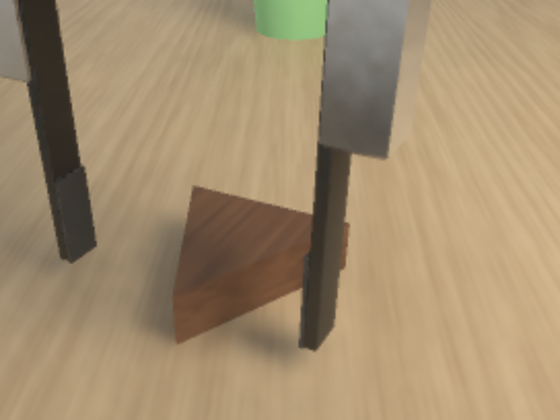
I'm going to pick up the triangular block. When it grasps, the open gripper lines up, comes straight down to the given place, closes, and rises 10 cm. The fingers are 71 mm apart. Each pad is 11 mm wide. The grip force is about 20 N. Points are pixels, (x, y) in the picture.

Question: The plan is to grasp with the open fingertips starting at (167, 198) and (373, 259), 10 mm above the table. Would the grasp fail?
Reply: No
